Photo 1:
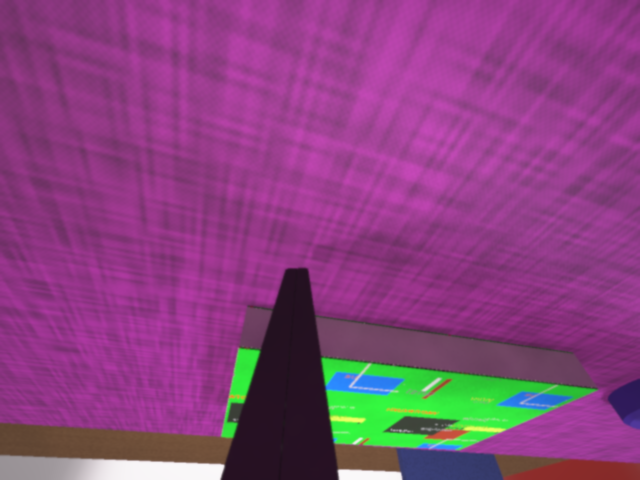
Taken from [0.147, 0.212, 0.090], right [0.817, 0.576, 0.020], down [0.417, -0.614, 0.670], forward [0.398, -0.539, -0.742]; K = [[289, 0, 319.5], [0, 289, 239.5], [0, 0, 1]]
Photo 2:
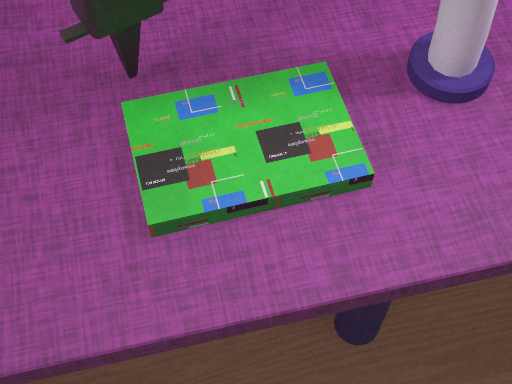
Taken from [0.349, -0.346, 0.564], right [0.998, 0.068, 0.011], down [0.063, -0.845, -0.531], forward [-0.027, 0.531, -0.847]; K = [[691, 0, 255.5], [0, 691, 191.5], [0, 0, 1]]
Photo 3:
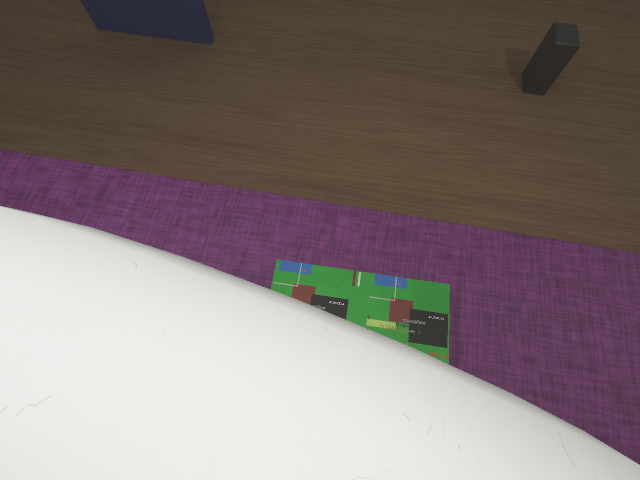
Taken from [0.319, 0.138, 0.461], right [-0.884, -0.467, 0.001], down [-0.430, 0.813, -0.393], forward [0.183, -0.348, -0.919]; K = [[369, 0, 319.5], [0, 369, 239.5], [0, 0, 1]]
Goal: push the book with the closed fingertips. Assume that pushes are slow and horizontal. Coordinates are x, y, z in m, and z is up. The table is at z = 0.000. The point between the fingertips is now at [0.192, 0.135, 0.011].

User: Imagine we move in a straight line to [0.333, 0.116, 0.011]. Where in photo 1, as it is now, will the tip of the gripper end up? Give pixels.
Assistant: [468, 370]

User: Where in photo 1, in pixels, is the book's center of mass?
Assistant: [383, 398]

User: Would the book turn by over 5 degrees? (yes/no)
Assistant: yes
